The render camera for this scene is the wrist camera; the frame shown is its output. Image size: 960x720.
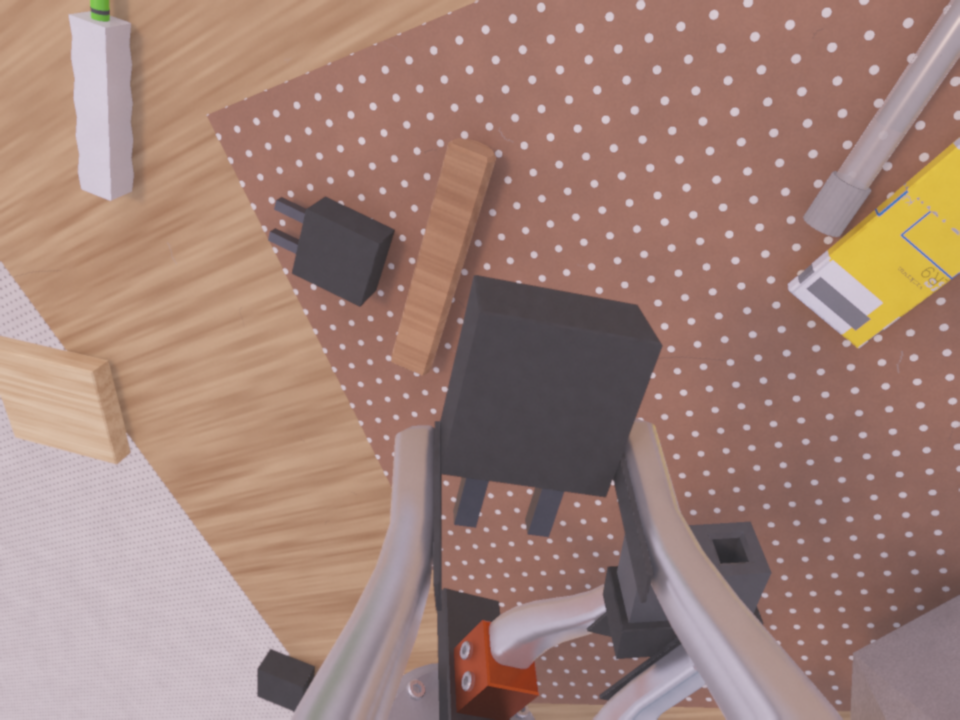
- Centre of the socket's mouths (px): (696, 550)
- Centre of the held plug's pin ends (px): (500, 523)
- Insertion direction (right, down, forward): [0.01, 0.75, 0.66]
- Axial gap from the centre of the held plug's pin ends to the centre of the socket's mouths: 10.2 mm
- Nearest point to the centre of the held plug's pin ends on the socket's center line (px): (708, 513)
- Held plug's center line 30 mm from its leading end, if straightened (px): (502, 389)
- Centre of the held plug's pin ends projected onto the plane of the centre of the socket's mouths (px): (500, 560)
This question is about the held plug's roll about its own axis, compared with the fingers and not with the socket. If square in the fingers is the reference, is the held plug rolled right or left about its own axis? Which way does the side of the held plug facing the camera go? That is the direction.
Right
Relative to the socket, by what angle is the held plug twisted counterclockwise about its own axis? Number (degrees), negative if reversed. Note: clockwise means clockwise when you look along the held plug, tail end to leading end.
-1
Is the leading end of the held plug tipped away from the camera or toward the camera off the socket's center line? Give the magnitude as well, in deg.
Toward, 17 degrees
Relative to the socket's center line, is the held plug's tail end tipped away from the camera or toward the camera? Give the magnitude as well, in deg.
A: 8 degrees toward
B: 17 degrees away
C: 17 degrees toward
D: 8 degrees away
B
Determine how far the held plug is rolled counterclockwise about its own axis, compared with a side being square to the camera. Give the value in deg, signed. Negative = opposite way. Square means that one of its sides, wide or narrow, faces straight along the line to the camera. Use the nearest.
+16
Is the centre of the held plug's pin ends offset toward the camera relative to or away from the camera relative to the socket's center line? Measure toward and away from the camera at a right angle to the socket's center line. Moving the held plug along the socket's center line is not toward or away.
Toward
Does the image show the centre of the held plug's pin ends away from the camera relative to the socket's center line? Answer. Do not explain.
No
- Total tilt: 19 degrees
